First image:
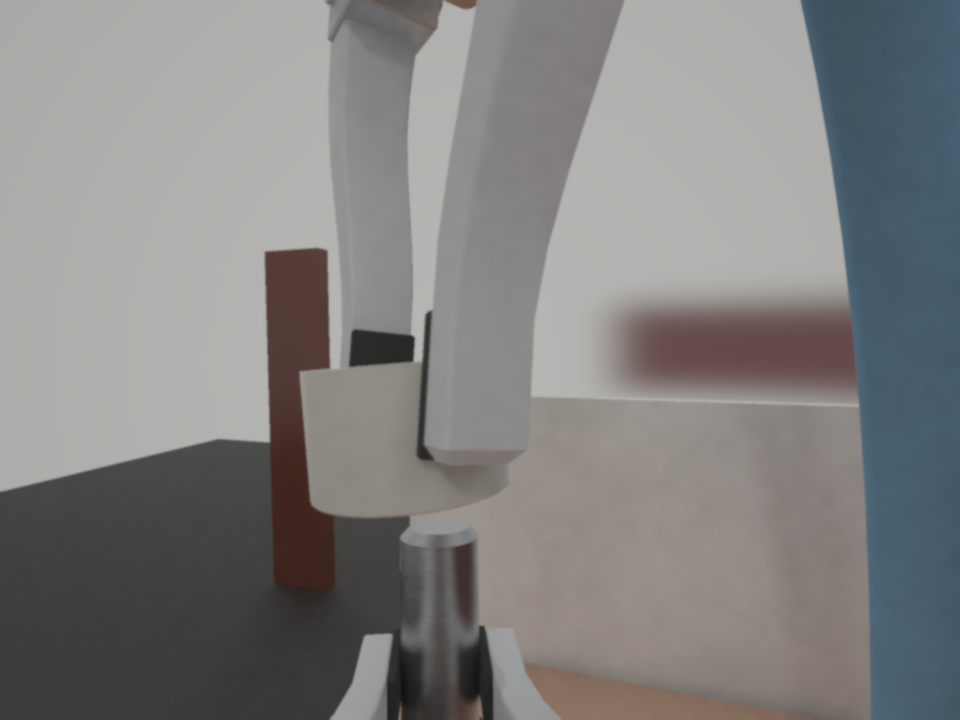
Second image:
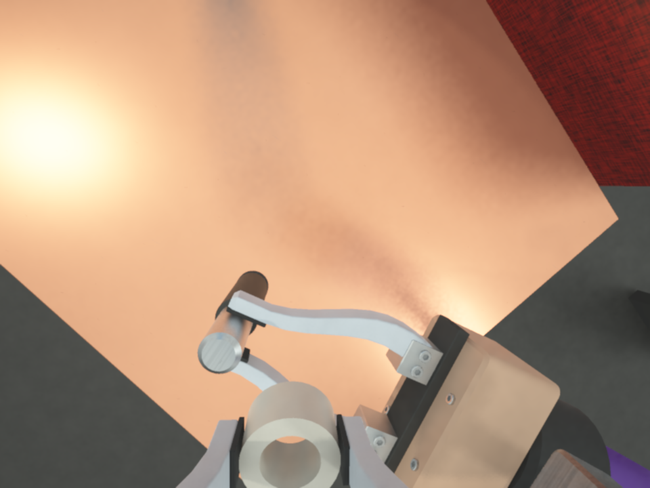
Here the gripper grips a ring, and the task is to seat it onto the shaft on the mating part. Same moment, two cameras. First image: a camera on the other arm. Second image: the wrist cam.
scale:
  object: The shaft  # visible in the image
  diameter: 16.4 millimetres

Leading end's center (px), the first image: (413, 488)
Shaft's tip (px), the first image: (439, 525)
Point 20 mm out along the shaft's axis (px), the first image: (438, 430)
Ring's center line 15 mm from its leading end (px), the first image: (405, 390)
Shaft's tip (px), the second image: (218, 355)
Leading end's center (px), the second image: (291, 420)
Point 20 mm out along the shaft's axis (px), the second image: (205, 381)
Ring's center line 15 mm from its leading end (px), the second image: (290, 452)
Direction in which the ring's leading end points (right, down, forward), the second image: [-0.08, -0.20, 0.98]
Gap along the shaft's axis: 15 mm
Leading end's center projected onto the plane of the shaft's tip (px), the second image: (291, 398)
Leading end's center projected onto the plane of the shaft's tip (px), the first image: (413, 584)
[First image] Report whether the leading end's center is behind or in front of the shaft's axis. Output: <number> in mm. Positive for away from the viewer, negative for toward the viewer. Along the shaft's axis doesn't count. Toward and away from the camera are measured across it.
-32
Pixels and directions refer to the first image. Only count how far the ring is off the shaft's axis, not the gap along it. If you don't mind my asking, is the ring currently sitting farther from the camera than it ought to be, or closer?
closer
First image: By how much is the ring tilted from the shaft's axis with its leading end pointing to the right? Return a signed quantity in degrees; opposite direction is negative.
4
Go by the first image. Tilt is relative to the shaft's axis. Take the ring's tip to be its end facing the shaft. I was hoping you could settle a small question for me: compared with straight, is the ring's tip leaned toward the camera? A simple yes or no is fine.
No
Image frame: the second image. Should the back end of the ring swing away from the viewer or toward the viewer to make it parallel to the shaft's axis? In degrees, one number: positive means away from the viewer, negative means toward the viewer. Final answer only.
-5
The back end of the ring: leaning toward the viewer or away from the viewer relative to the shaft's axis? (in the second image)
Away
